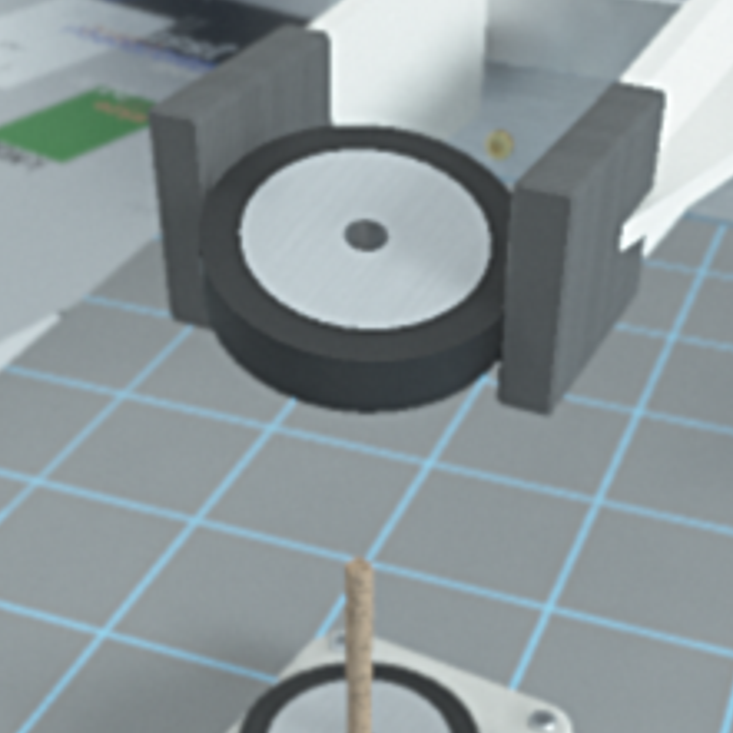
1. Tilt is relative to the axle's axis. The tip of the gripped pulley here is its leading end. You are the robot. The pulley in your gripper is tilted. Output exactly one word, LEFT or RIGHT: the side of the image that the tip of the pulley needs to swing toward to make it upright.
RIGHT
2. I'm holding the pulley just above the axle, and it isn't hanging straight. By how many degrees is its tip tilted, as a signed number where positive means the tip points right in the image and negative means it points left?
-2.5°
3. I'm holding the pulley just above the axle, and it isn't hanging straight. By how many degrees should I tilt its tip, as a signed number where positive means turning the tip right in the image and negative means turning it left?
2.5°
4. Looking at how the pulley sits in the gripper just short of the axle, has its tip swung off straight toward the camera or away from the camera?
Its tip has swung 17.5° away from the camera.
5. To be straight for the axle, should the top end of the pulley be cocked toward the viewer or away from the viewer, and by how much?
Away from the viewer, 17.5°
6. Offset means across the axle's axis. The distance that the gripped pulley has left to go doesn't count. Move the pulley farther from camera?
No
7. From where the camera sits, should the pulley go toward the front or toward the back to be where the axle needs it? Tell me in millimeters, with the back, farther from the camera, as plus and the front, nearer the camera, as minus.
-5.9 mm
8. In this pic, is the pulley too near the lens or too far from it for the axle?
Too far
